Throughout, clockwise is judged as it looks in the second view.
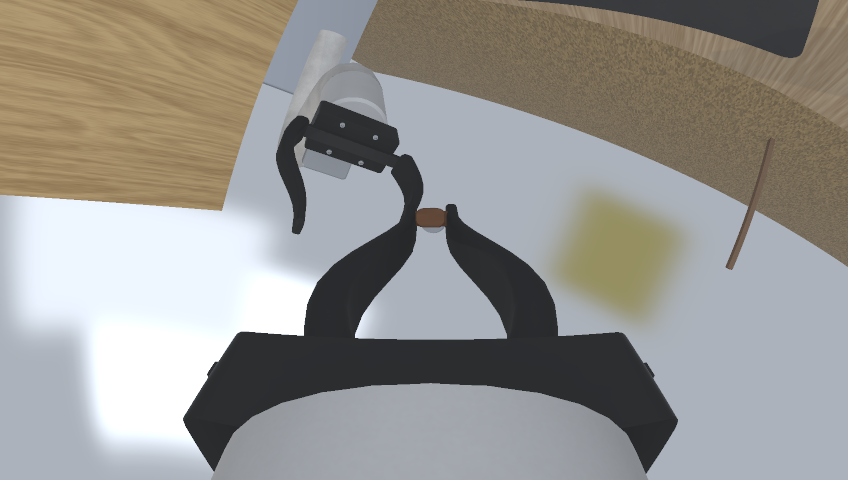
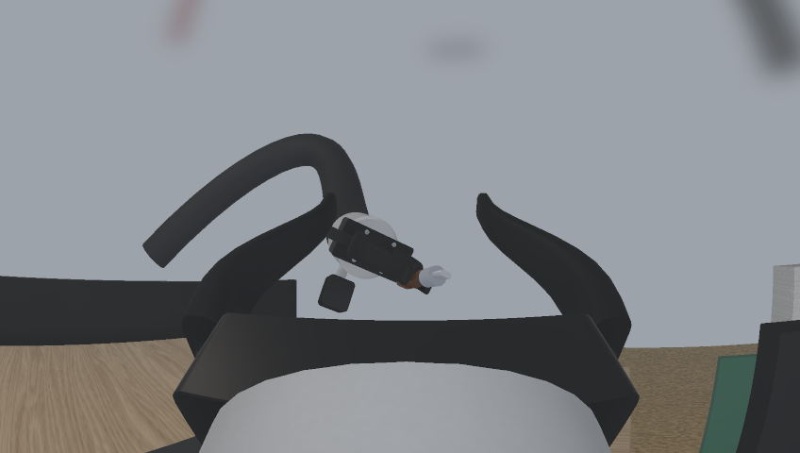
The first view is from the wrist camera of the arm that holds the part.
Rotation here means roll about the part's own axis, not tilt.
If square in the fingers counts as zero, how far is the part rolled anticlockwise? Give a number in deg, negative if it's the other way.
0

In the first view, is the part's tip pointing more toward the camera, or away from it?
Away

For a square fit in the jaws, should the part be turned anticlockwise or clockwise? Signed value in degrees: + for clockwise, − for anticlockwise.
0
